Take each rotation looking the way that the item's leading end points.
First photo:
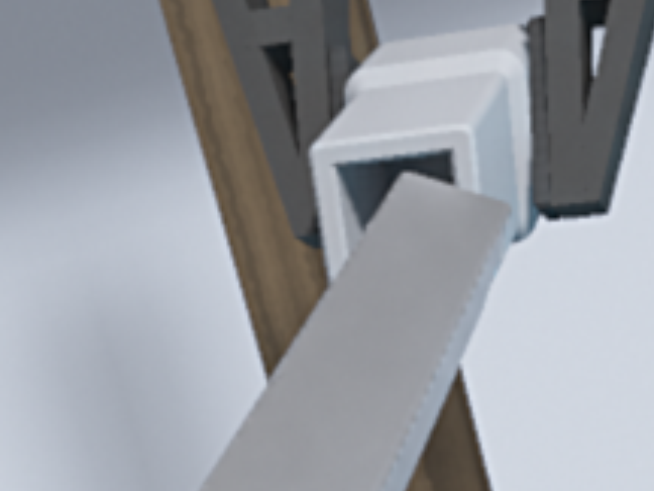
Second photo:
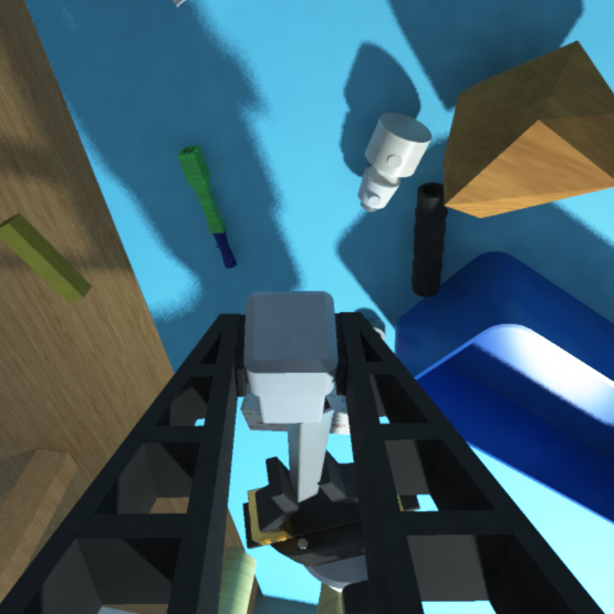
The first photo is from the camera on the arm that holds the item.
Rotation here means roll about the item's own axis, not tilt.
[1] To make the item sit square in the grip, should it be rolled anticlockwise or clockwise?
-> anticlockwise
